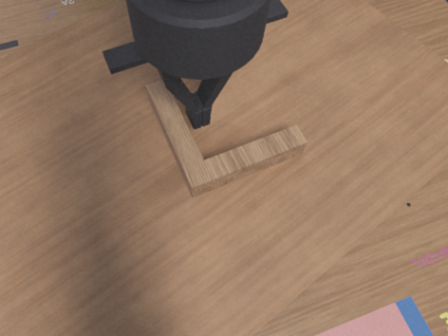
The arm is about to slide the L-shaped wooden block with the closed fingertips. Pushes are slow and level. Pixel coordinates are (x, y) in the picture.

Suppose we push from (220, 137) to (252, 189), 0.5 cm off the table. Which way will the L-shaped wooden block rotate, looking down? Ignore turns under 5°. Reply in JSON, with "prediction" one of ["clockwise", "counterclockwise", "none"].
{"prediction": "clockwise"}
